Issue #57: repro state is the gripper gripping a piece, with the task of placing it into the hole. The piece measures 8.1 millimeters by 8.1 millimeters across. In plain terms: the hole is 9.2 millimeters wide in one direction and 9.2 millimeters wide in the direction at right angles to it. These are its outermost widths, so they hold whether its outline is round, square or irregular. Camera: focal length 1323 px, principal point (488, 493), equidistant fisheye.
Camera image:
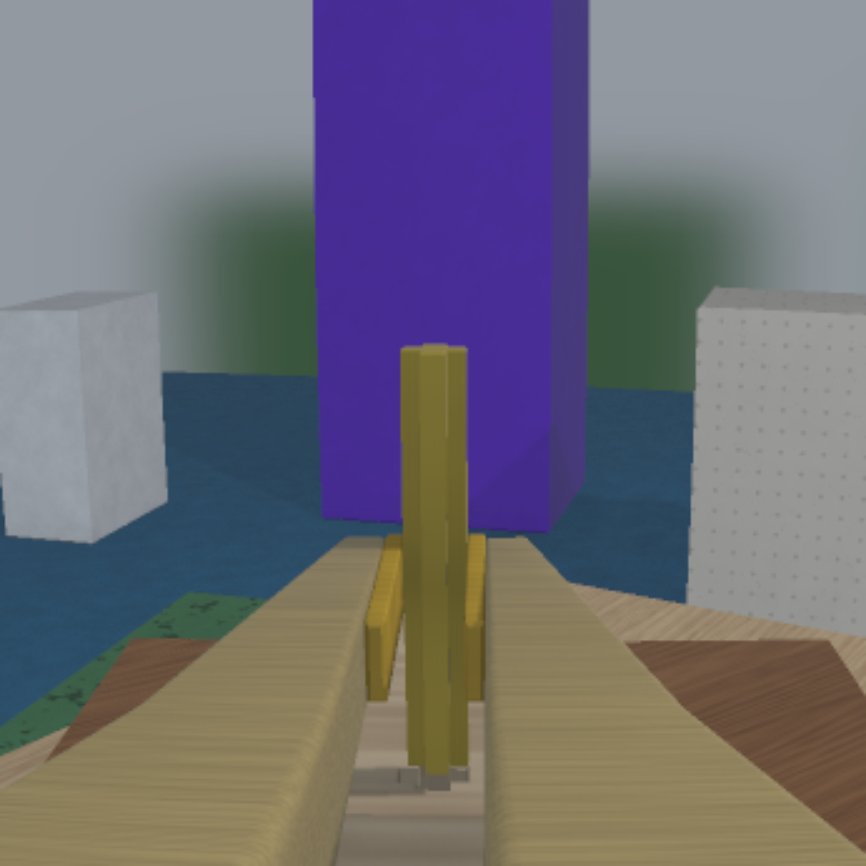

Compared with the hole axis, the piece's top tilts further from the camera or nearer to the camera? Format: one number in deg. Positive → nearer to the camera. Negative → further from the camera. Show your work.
If it were straight, the piece would be seen about 64° from end-on
It's seen about 64° from end-on
Its top leans 64 - 64 = 0°
Answer: 0
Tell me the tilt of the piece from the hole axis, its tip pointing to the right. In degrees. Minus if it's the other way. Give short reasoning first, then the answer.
Tip at (438, 761)
50 mm back along its center line: (434, 391)
If it were straight, that would be at (434, 391)
The difference has a component of 0.0 px to the right
At about 8.16 px/mm, that's 0.0 / 8.16 = 0.0 mm
Its top leans asin(0.0 / 50) = 0° that way
Answer: 0
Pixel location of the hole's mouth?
(433, 773)
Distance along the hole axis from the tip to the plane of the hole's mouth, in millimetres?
2.7 mm
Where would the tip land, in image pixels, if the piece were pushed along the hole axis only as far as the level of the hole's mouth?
(438, 779)
